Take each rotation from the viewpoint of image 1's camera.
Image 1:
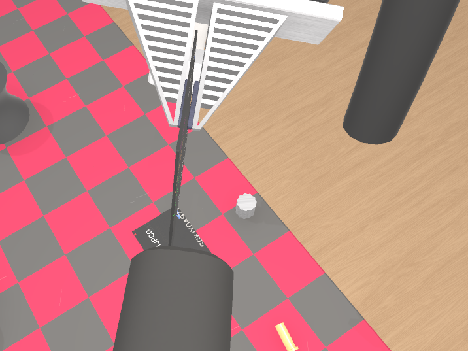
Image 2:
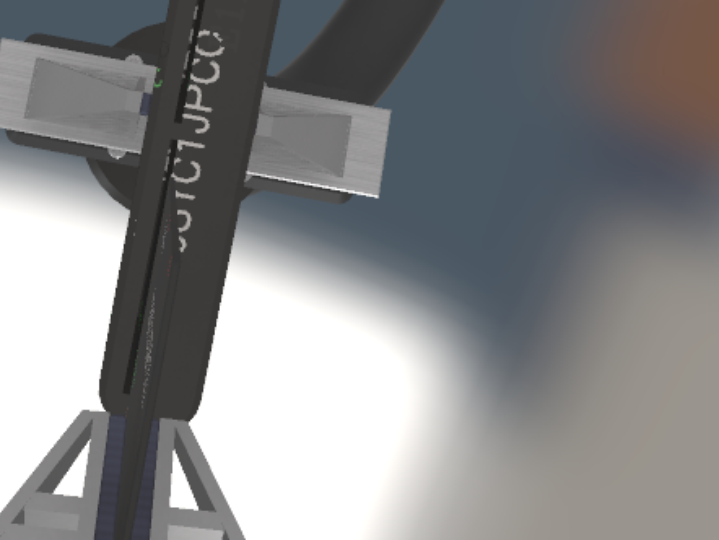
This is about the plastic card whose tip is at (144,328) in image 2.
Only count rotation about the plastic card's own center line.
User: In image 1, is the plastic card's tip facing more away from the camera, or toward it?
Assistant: toward

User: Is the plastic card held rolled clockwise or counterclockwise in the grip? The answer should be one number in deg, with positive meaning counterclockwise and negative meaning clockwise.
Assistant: 4
